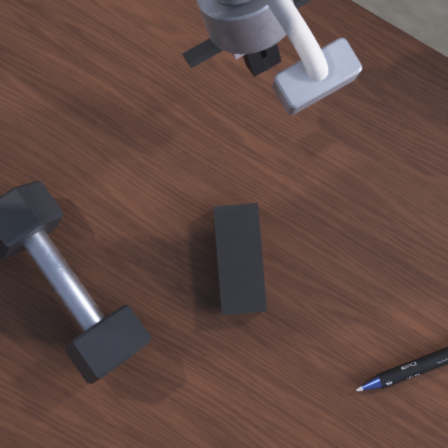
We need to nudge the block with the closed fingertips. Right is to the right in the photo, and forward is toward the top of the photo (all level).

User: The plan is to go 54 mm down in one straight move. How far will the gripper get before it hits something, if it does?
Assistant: All the way
